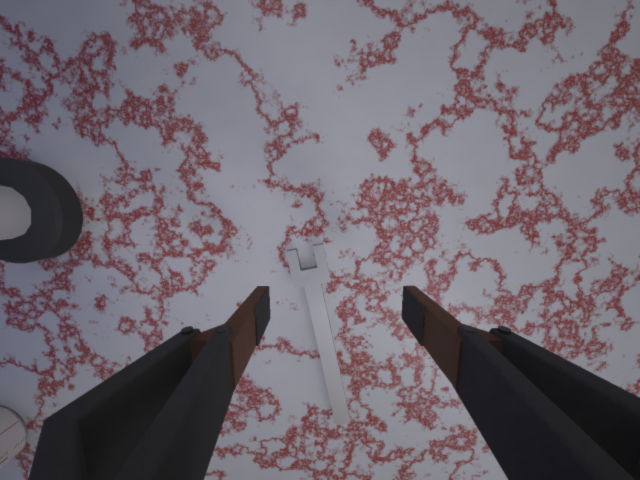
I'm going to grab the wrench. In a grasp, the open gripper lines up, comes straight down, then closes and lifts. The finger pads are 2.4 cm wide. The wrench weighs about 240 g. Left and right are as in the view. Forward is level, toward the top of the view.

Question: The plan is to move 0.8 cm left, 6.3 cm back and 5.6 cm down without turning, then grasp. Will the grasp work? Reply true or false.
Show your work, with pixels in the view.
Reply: Open fingertips: (276, 339) and (370, 339)
Their height above the table: 0.6 cm
Way in: clear.
The fingers overlap it by 0.3 cm from their tips.
Width at the pads: 1.9 cm
Once gripped, the pads press on it head-on.
Weight: about 240 g
Center of mass: (323, 330), 0.8 cm horizontally from the middle of where it's gripped
The pads can hold that.
Answer: true
